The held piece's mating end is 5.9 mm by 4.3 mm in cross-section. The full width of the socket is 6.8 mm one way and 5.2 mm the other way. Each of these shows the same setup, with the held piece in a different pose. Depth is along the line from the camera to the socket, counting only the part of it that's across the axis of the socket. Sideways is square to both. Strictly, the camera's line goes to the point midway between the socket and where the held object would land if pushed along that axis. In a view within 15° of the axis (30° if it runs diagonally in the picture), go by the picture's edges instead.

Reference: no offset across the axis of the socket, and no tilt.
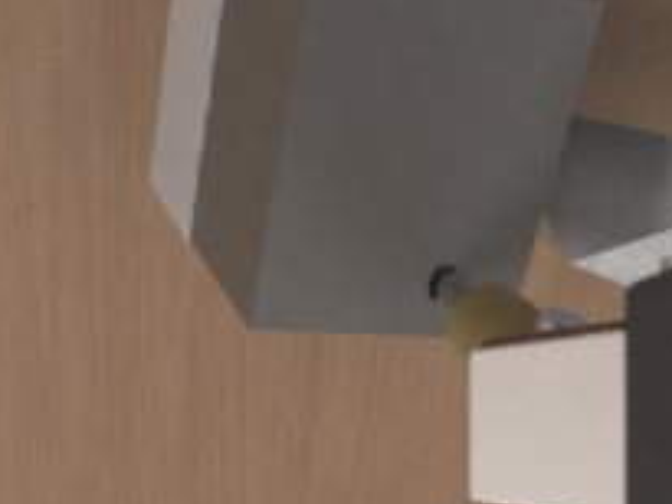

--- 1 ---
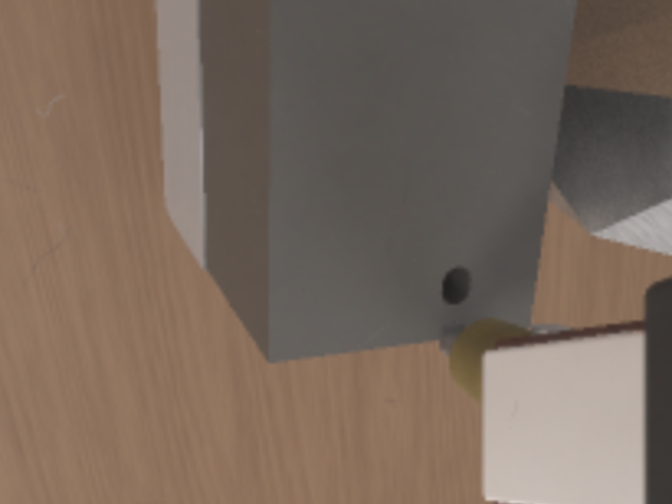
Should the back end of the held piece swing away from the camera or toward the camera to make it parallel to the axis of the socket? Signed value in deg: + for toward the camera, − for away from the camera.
-8
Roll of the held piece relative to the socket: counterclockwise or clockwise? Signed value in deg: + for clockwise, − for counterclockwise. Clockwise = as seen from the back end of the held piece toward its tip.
+10
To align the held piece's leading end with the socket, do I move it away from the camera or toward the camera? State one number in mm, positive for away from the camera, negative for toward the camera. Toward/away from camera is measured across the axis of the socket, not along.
-5.9
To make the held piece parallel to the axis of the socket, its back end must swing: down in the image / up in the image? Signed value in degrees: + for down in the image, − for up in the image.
+8
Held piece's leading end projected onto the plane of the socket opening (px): (448, 335)

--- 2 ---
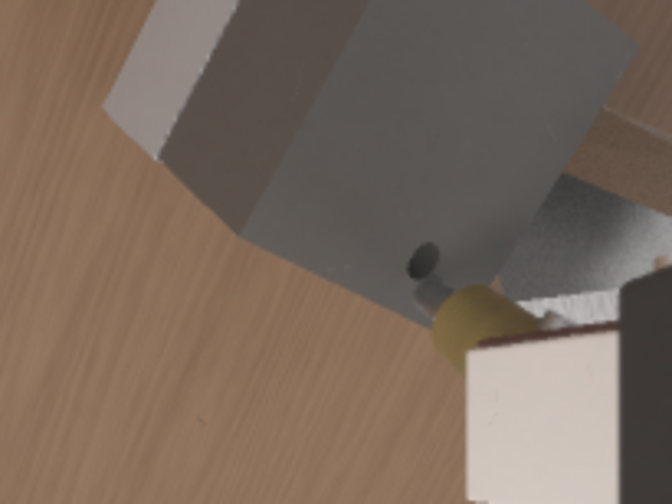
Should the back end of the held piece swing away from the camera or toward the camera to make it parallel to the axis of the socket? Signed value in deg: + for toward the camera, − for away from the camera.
0
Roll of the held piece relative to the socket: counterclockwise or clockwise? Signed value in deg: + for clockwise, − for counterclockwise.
-3
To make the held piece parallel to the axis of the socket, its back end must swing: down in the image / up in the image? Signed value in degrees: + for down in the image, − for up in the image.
0
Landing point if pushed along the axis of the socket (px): (412, 280)

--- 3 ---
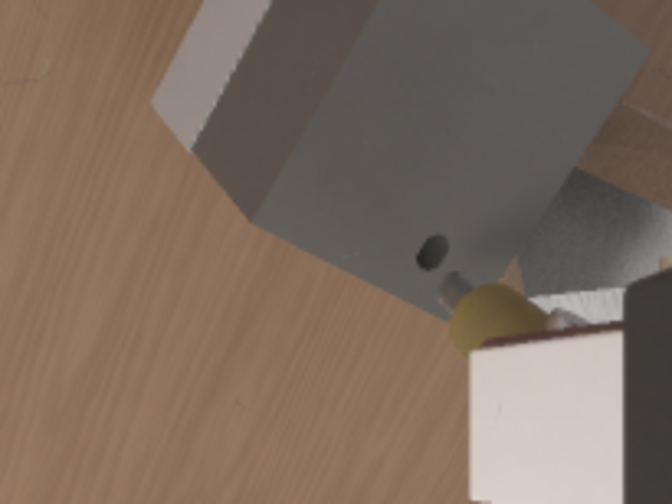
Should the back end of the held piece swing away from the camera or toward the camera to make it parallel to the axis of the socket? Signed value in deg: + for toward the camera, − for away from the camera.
0
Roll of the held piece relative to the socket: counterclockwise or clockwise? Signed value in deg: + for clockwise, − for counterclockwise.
-7
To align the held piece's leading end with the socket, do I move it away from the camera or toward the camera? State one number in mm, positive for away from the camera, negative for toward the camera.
+0.5
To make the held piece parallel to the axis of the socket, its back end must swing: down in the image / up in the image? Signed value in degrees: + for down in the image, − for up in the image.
0
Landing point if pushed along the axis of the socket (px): (422, 261)

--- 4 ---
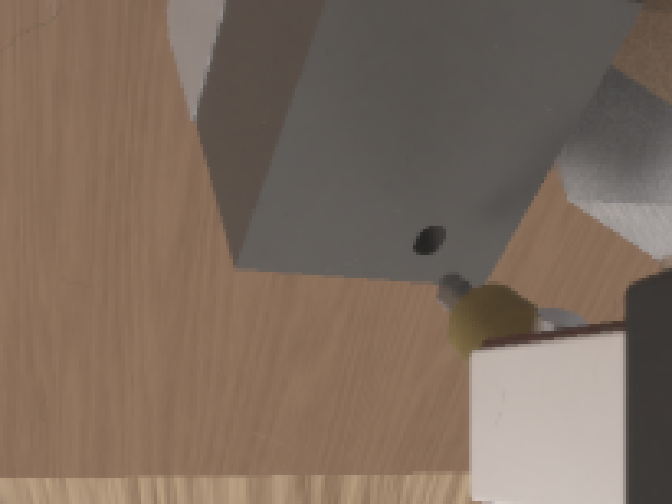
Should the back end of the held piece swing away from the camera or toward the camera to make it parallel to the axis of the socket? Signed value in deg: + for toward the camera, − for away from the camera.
-16
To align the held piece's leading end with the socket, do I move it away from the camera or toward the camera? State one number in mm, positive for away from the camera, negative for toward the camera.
-0.2
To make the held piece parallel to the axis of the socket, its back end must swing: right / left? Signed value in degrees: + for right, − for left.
-13
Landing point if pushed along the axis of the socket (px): (429, 242)

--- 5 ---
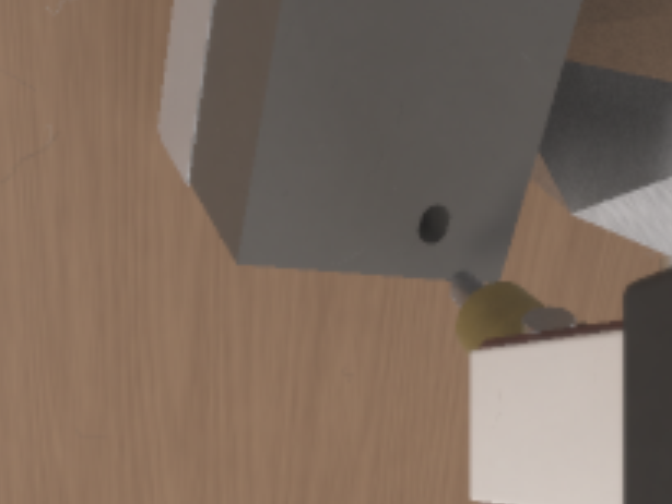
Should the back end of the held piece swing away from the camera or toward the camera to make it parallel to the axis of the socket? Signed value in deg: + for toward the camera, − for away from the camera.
0
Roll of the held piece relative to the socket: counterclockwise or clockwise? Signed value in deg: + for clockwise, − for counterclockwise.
-18
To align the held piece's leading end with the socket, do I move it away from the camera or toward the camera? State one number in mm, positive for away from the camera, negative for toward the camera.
-7.6
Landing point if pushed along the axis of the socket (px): (445, 268)

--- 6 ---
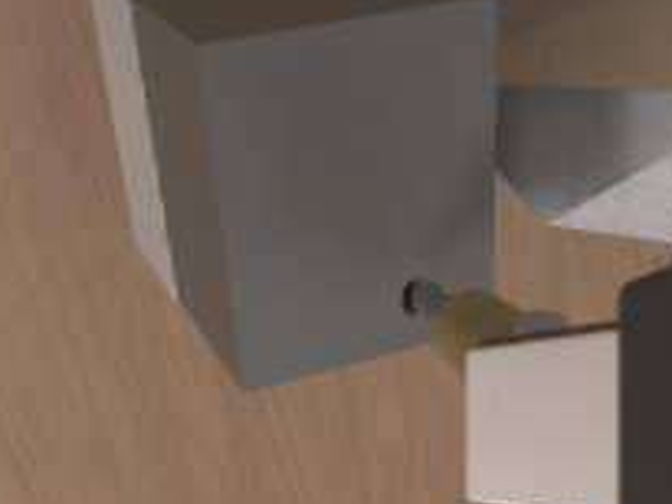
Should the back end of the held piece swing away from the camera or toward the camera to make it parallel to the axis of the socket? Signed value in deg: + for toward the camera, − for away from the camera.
+2
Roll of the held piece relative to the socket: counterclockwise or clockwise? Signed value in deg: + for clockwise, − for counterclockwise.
+2
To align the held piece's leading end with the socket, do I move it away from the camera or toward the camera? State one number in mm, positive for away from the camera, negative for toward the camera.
+4.1
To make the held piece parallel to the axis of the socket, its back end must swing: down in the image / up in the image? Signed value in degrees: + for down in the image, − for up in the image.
+3
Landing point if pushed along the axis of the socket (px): (405, 279)

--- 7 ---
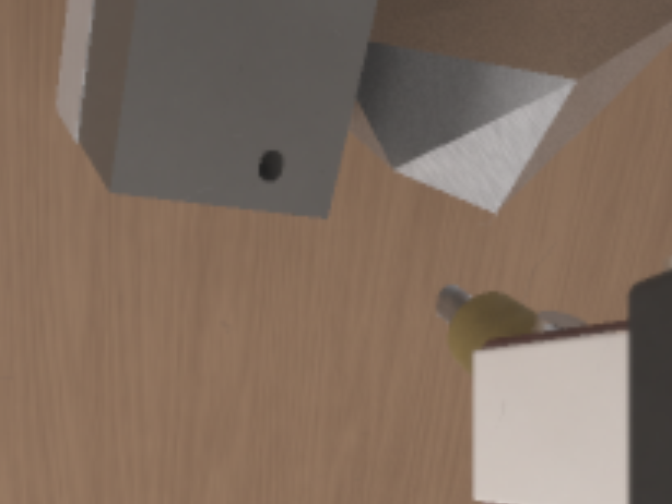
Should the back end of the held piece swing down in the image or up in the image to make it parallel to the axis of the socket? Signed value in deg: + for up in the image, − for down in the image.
-1
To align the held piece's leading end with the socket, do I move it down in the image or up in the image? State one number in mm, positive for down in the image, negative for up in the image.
-5.8
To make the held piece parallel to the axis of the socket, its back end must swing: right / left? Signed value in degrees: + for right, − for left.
0
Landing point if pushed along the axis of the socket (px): (319, 187)
